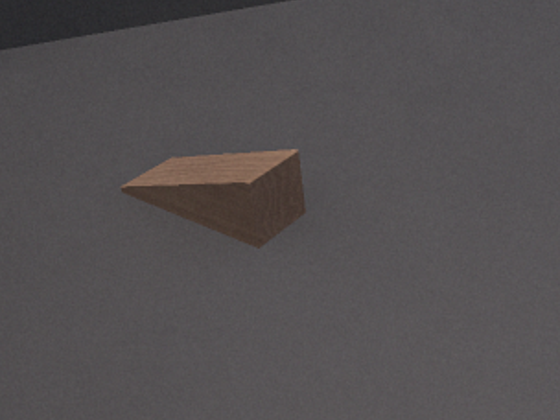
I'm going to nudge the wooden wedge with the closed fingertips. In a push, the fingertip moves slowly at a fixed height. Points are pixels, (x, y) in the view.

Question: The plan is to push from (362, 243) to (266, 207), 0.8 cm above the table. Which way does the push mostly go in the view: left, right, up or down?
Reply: left

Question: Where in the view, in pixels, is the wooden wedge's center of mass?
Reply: (227, 189)

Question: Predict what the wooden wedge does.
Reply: It slides along with almost no turn.
